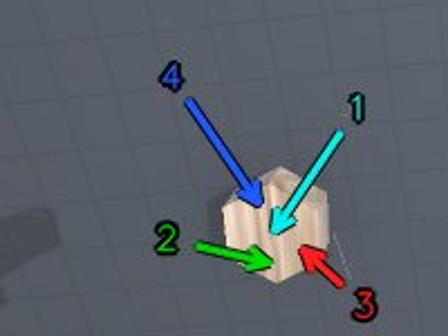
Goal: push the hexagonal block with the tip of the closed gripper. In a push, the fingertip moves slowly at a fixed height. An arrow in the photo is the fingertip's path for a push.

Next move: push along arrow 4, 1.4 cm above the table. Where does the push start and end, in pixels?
From [189, 102] to [258, 202]

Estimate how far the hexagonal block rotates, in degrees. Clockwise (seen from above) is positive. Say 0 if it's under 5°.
0
